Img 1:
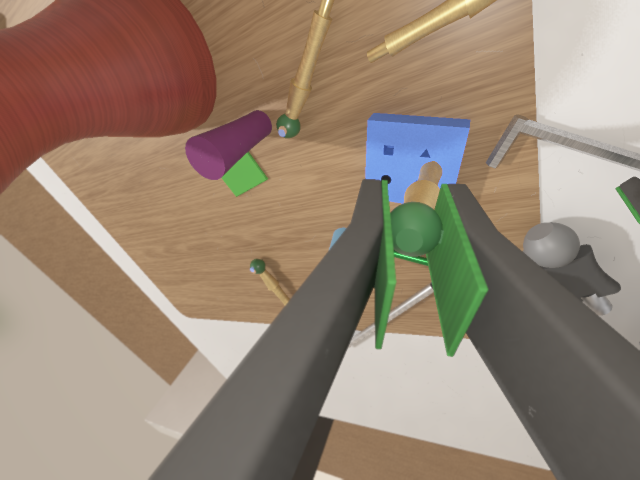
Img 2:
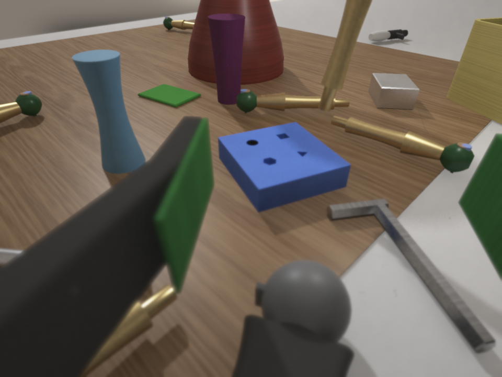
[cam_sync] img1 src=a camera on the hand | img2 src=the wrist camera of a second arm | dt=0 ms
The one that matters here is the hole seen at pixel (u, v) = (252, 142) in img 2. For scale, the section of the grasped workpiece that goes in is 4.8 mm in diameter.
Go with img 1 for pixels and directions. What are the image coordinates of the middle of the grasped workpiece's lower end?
(432, 166)
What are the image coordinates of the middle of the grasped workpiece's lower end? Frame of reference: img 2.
(324, 109)
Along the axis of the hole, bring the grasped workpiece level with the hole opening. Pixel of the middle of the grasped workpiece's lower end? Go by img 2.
(317, 156)
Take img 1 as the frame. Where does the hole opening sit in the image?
(386, 179)
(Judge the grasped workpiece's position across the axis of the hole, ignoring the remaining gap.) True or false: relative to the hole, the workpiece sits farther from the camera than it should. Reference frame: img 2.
False
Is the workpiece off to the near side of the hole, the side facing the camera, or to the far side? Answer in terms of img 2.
near
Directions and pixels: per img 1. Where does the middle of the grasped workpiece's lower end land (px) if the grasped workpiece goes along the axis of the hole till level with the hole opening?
(438, 146)
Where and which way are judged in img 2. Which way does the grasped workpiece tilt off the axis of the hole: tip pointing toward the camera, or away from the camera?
toward
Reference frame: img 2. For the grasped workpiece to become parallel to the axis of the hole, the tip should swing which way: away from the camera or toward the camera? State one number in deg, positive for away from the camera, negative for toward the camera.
6
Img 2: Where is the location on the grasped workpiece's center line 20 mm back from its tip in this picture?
(341, 55)
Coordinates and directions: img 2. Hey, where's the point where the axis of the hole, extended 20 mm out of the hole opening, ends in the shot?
(252, 100)
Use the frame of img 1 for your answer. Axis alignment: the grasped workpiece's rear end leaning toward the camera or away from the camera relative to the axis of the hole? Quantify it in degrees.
11 degrees toward
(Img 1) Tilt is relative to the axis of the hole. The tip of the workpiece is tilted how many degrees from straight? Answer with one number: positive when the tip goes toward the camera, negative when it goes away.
-11°
